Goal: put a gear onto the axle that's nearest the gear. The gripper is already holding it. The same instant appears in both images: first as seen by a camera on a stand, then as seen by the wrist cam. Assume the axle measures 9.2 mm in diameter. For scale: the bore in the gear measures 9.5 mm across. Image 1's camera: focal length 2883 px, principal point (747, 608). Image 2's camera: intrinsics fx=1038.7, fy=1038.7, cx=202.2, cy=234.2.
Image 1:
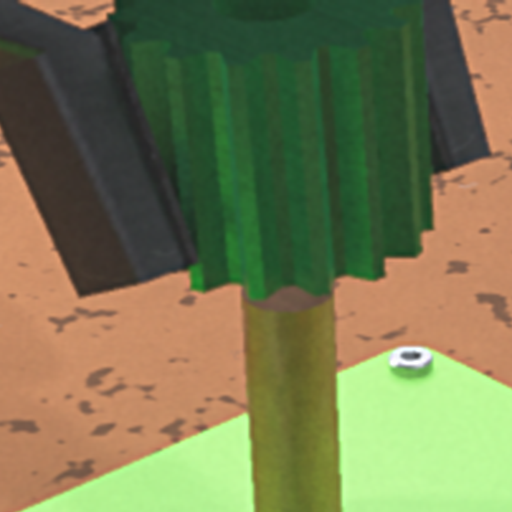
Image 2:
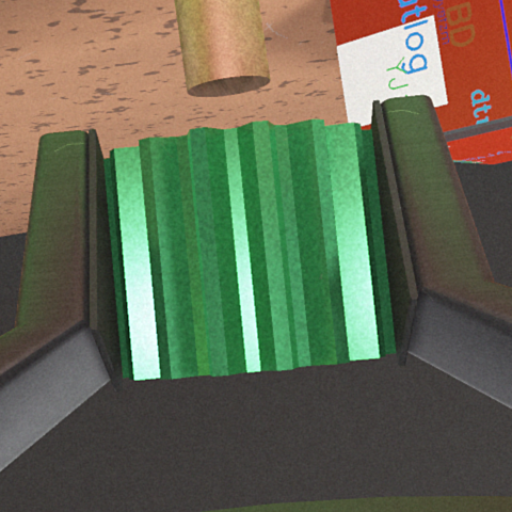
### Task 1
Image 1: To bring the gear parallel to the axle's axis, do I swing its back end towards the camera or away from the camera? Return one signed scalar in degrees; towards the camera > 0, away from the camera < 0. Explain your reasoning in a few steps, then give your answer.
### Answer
Leading end at (285, 229)
20 mm back along its center line: (267, 36)
If it were straight, that would be at (275, 34)
The difference has a component of 1.9 px towards the camera
At about 4.03 px/mm, that's 1.9 / 4.03 = 0.5 mm
Its back end leans asin(0.5 / 20) = 1° that way, so its leading end points away from the camera
Final answer: -1
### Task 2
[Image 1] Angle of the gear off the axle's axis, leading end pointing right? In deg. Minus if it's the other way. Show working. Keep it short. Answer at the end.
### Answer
Leading end at (285, 229)
20 mm back along its center line: (267, 36)
If it were straight, that would be at (275, 34)
The difference has a component of 7.9 px left
At about 10.82 px/mm, that's 7.9 / 10.82 = 0.7 mm
Its back end leans asin(0.7 / 20) = 2° that way, so its leading end points right
Final answer: +2
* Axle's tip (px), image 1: (287, 290)
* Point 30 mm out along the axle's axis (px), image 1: (273, 0)
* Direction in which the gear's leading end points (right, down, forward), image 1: [-0.01, 0.82, 0.57]
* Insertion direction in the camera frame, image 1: [-0.04, 0.84, 0.54]
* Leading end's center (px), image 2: (237, 147)
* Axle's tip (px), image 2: (228, 86)
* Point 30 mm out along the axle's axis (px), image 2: (268, 361)
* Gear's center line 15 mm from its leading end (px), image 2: (251, 285)
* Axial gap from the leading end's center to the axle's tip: 6.7 mm
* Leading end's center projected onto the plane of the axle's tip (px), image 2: (228, 87)
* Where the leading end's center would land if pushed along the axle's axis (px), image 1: (288, 291)
